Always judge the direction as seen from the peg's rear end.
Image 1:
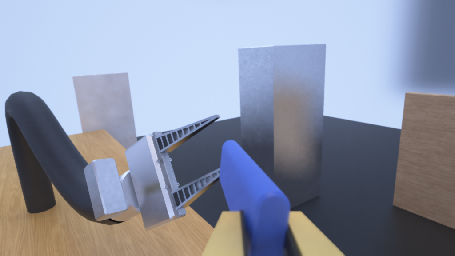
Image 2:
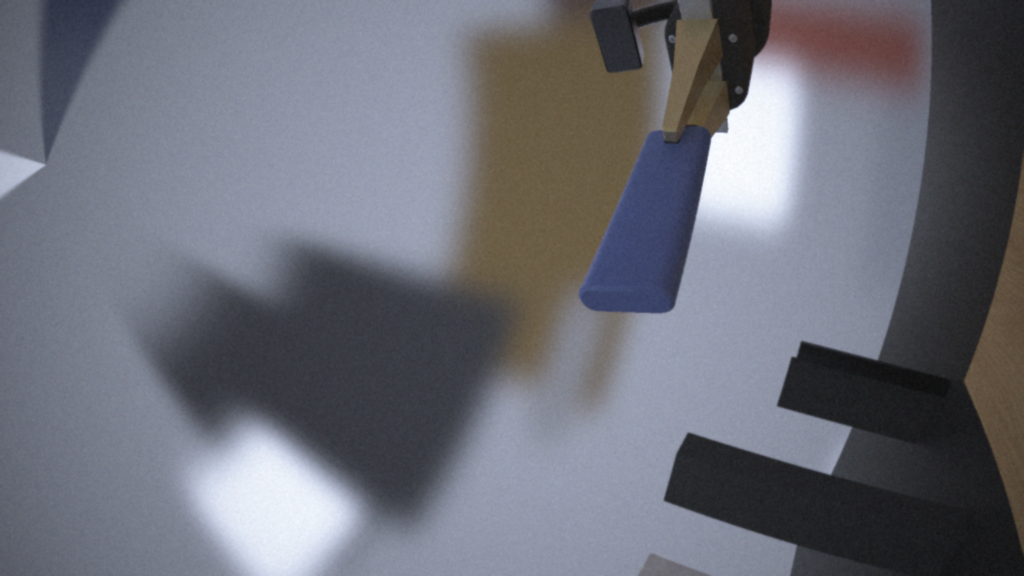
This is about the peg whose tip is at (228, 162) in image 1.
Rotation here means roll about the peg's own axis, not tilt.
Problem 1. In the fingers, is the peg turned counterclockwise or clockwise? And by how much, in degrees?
6 degrees clockwise

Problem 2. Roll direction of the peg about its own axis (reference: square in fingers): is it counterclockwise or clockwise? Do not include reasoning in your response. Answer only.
clockwise

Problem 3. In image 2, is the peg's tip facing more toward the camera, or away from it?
toward
